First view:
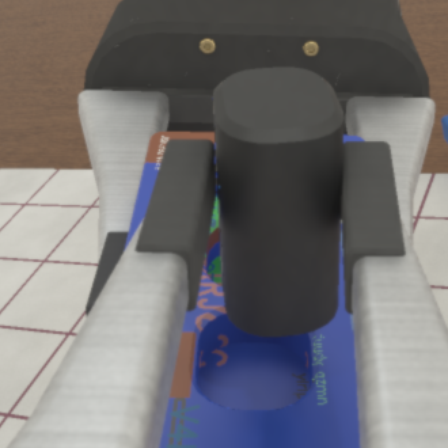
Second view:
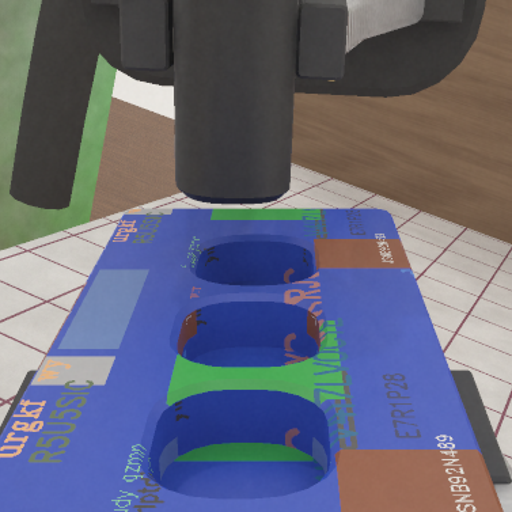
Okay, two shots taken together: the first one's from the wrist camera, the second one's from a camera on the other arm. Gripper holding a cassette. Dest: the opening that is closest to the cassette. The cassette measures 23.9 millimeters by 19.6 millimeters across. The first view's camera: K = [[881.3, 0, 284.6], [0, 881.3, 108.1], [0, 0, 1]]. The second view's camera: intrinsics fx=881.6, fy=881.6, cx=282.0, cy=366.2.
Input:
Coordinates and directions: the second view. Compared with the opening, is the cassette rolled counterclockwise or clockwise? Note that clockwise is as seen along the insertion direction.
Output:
Counterclockwise
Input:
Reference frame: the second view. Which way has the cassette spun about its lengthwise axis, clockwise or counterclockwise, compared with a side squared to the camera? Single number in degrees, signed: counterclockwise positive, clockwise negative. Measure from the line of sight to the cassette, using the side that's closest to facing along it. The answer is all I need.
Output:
4.3
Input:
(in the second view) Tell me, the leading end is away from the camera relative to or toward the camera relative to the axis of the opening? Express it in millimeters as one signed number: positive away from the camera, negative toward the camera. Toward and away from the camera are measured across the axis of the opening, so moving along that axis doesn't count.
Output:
-0.1
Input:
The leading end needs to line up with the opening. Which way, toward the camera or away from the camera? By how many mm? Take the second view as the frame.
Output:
Away, 0.1 mm
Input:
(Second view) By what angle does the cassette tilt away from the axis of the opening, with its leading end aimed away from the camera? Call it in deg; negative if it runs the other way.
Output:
0.0
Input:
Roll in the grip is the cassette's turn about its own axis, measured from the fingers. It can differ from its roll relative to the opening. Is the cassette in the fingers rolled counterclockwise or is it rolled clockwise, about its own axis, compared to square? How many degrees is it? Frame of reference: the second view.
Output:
Counterclockwise, 10.1 deg
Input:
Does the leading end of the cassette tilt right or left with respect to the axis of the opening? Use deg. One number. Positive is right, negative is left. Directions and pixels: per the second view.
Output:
-2.4
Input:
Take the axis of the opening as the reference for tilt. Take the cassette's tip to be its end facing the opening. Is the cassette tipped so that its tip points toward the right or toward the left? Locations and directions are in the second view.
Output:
Its tip points toward the left.
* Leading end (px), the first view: (278, 295)
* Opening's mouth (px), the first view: (254, 352)
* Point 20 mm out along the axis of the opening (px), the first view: (257, 265)
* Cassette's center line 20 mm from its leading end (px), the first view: (277, 201)
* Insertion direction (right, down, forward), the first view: [-0.04, 0.88, 0.46]
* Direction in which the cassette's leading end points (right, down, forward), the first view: [0.00, 0.88, 0.47]
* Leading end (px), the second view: (231, 187)
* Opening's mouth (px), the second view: (255, 258)
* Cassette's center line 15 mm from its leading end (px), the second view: (232, 99)
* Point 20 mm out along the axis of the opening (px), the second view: (253, 147)
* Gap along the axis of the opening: 13.2 mm
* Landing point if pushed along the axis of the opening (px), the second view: (233, 258)
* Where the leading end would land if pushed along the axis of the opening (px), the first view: (276, 351)
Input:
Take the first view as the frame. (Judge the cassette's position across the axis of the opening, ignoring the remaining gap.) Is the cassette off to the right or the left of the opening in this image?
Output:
The right
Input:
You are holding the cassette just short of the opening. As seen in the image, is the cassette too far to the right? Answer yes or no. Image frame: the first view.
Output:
Yes
